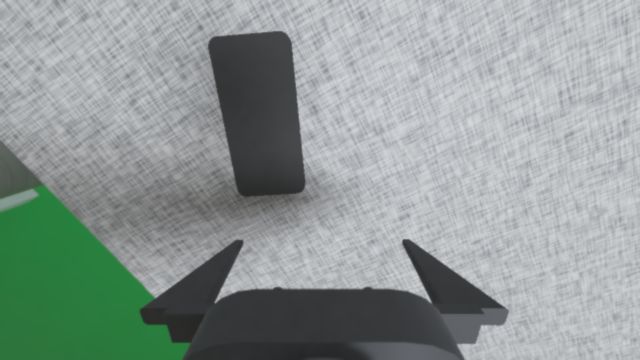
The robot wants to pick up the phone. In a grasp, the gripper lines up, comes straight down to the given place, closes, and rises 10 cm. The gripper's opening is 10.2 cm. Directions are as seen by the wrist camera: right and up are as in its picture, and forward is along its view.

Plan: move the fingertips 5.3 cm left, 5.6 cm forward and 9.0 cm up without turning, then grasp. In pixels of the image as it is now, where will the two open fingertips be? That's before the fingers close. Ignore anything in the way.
(203, 122) and (319, 122)

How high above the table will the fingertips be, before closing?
0.5 cm

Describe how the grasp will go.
It's held firmly, and lifts cleanly.

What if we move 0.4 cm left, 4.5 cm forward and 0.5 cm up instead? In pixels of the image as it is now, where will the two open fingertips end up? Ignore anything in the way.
(256, 221) and (378, 221)
